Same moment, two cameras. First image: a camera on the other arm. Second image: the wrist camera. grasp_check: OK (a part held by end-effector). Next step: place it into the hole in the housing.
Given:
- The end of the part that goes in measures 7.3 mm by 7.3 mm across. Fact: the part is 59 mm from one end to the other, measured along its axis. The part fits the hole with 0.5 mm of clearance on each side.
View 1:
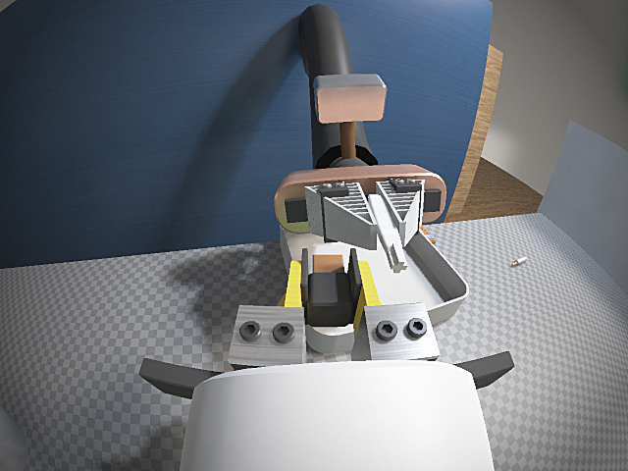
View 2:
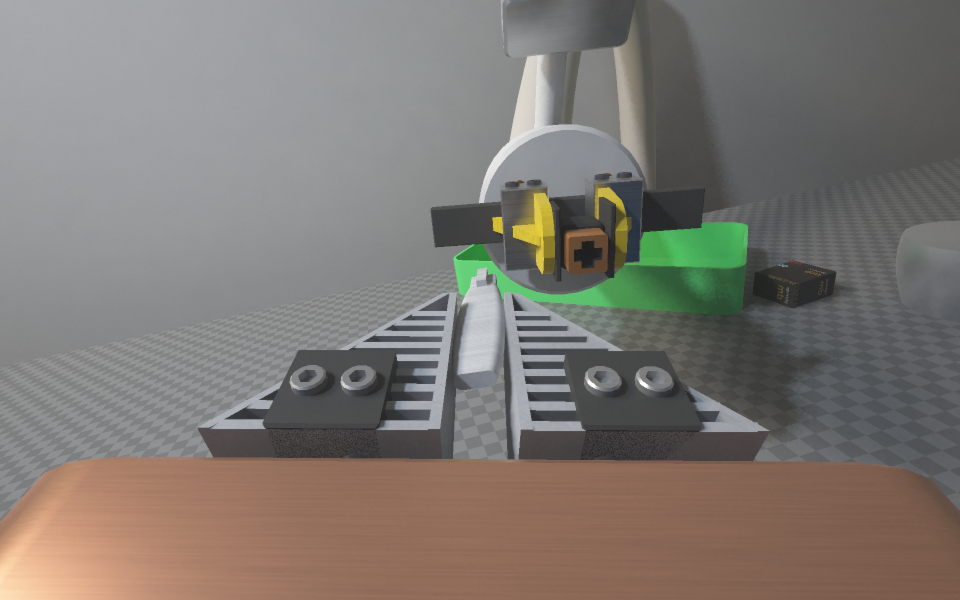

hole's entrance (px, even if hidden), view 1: (327, 265)
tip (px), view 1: (399, 267)
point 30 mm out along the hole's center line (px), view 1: (324, 220)
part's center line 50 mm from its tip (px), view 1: (377, 204)
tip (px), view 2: (484, 279)
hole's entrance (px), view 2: (588, 254)
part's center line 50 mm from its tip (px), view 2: (477, 357)
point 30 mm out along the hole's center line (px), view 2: (612, 287)
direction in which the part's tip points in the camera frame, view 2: [0.05, -0.36, 0.93]
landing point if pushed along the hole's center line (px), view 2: (484, 277)
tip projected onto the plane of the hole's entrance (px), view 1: (400, 271)

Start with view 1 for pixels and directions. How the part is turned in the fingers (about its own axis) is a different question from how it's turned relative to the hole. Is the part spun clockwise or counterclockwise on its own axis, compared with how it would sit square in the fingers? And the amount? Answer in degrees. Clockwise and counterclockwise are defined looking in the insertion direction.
counterclockwise, 10°

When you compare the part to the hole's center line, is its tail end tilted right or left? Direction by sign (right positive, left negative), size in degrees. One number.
0

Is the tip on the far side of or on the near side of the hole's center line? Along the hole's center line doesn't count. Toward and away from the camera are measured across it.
far side

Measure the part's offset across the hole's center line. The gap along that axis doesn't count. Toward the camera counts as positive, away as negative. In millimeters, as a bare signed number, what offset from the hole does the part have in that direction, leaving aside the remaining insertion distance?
-13.1

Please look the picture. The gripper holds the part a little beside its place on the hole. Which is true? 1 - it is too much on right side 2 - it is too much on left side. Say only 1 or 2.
1

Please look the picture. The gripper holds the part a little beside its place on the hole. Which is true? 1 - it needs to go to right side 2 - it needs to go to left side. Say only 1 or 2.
2

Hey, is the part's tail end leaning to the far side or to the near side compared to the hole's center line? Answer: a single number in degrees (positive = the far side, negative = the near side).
0

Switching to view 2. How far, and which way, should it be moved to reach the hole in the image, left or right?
31.4 mm right

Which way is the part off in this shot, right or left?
It's off to the left.
